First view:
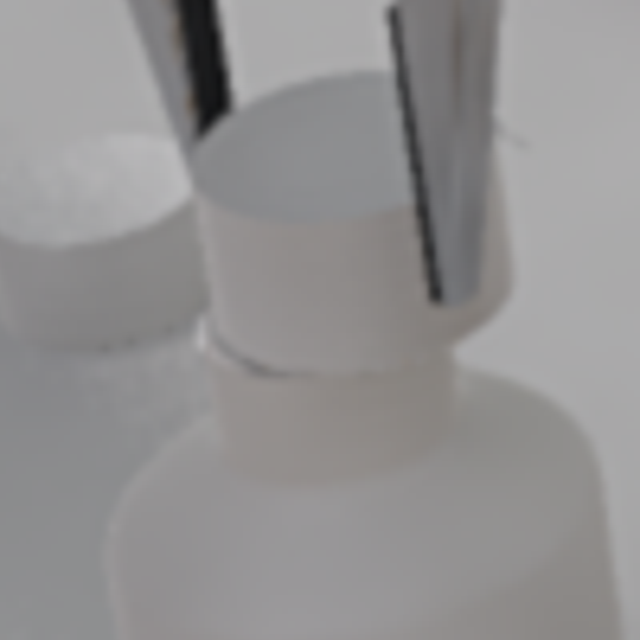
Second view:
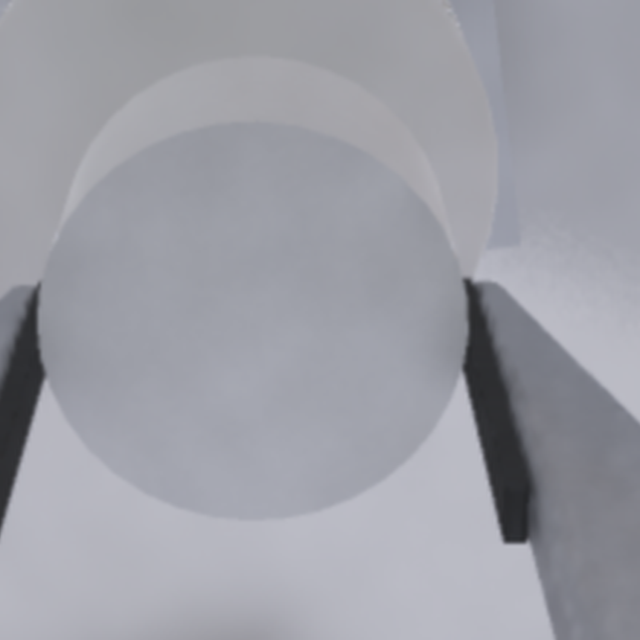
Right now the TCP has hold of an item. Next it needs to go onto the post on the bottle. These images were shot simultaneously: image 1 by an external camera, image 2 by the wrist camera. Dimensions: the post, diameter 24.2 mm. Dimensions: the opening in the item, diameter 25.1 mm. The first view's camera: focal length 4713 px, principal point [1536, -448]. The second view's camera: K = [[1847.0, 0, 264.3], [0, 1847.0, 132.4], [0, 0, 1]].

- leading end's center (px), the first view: [367, 295]
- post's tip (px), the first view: [323, 306]
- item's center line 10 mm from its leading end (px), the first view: [354, 210]
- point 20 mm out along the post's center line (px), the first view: [295, 134]
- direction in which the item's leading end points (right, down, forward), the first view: [0.04, 0.92, 0.40]
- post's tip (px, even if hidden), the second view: [217, 276]
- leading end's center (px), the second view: [255, 239]
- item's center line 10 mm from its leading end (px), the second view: [253, 287]
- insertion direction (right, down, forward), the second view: [0.01, -0.29, 0.96]
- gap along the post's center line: 1 mm
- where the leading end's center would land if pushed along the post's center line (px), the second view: [255, 237]
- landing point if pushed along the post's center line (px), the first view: [368, 300]

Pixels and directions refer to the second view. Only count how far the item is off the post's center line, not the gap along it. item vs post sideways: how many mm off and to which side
3 mm, right

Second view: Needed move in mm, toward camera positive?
-3 mm

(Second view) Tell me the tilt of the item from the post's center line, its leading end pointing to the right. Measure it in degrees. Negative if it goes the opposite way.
0

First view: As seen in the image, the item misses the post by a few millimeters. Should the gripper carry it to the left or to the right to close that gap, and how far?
To the left, 4 mm

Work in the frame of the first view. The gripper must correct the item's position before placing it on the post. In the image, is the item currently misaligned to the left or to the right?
To the right
